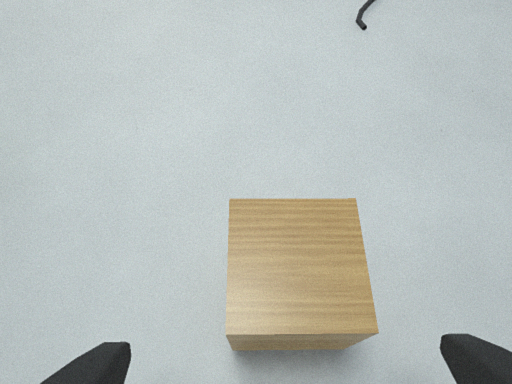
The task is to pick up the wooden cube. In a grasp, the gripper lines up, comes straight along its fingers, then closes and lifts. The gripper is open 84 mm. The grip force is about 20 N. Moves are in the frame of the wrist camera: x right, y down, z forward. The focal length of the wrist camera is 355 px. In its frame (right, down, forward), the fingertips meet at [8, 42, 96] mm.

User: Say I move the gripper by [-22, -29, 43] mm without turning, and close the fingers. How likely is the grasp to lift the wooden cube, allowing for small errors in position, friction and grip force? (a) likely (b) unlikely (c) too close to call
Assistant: b

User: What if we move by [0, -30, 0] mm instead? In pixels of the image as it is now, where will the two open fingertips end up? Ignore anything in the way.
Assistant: [130, 239] and [440, 233]

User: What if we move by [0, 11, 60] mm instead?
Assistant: [179, 313] and [369, 309]

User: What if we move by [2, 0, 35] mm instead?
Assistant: [171, 307] and [397, 302]

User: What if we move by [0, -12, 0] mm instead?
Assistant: [131, 305] and [439, 298]

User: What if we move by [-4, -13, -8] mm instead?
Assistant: [101, 309] and [439, 302]

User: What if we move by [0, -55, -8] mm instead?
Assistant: [119, 139] and [456, 135]
